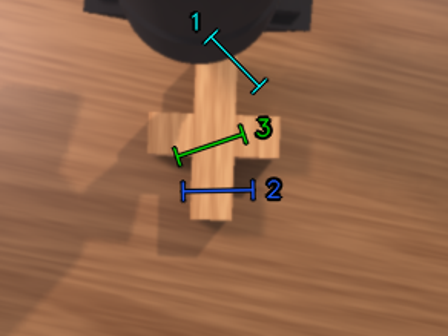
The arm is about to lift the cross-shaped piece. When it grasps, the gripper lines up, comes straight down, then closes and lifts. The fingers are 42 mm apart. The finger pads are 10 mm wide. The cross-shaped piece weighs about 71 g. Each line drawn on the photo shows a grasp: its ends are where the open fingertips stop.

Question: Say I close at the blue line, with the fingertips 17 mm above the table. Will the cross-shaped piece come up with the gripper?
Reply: Yes
